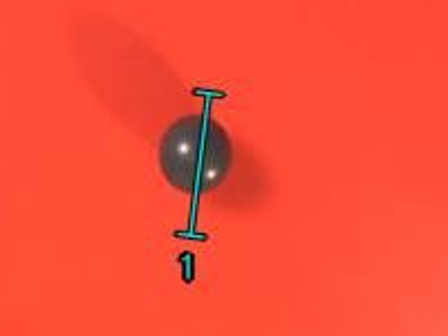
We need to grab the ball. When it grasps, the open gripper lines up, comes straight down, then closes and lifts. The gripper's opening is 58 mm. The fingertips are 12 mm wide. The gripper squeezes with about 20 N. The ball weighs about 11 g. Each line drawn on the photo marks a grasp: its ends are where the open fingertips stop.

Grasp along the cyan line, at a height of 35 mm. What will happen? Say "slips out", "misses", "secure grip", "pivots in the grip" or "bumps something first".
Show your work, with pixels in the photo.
Open fingertips: (190, 235) and (208, 93)
Way in: clear.
Between the pads: nothing. They close 2 mm short of it.
Answer: misses
